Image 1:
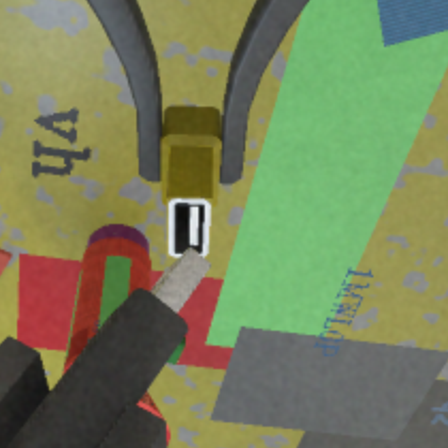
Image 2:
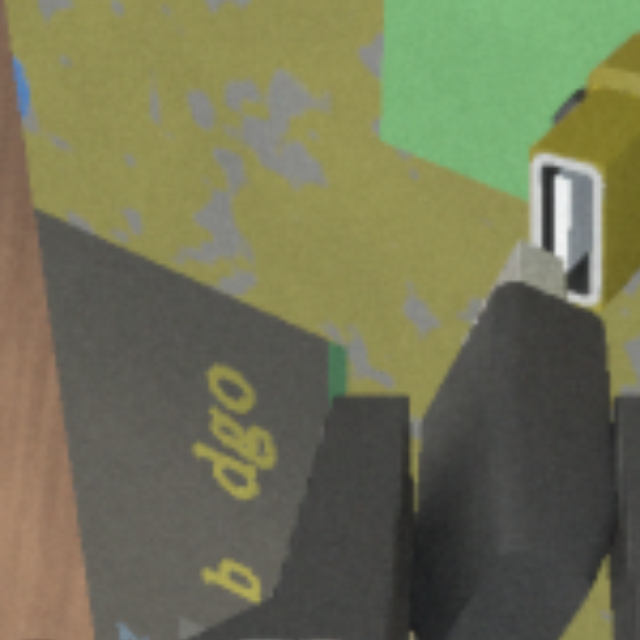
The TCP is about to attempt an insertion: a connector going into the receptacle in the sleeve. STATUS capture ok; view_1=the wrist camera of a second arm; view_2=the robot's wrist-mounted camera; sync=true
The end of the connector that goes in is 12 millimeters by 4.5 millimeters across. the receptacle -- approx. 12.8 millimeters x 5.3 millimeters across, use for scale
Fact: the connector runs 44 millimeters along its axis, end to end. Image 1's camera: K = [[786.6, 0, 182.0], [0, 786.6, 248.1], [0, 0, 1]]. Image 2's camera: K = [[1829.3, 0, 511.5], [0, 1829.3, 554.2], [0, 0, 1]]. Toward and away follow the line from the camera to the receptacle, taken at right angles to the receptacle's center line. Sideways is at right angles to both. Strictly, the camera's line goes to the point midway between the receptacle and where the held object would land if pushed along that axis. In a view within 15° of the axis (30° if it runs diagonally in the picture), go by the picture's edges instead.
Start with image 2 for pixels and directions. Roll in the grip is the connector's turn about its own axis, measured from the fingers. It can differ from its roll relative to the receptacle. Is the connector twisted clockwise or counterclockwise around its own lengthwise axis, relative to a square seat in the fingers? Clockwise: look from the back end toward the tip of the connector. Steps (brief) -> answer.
Across its tip, its midline runs from [488, 292] to [534, 312]
Square in the fingers, that would run from [486, 302] to [537, 302]
So it's rolled about 26° clockwise
=> clockwise
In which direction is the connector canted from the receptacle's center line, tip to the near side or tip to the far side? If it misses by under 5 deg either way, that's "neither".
far side
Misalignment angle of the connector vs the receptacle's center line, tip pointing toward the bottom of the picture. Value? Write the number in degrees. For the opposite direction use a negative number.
-21
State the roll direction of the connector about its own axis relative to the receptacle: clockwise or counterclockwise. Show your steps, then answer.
Across its tip, its midline runs from [488, 292] to [534, 312]
Matched to the receptacle, that would run from [486, 302] to [537, 302]
So it's rolled about 26° clockwise
=> clockwise
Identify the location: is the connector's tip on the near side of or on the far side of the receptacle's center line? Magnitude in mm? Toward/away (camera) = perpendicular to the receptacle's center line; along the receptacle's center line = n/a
far side, 1.2 mm
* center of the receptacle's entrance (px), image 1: [188, 229]
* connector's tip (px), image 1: [187, 269]
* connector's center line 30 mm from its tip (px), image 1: [80, 412]
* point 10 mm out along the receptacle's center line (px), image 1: [187, 273]
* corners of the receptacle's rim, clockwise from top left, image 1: [173, 202], [205, 203], [202, 254], [173, 253]
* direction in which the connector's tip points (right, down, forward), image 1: [0.51, -0.67, 0.55]
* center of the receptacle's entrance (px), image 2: [566, 231]
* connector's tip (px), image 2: [511, 302]
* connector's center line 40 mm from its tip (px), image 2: [511, 587]
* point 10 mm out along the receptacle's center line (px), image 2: [513, 283]
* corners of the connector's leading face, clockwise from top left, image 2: [519, 237], [566, 258], [504, 364], [459, 345]
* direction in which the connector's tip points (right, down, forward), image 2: [0.00, -0.61, 0.79]
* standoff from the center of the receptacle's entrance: 10.5 mm
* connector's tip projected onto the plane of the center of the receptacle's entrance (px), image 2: [567, 246]
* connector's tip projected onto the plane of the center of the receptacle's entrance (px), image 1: [188, 222]
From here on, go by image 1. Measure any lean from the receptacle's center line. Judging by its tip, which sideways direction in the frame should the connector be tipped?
Left
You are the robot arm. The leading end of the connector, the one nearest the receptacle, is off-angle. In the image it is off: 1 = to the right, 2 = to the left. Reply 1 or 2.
1
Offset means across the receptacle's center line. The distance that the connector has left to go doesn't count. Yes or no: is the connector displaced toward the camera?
Yes
